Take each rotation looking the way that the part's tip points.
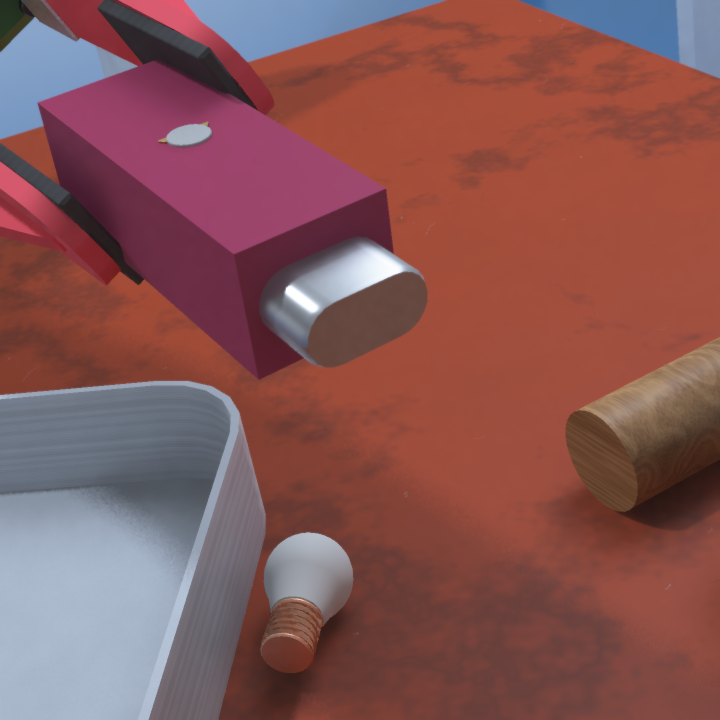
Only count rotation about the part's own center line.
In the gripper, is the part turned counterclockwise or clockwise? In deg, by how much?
counterclockwise, 26°

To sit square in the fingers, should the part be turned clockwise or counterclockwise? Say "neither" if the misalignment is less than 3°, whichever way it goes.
clockwise
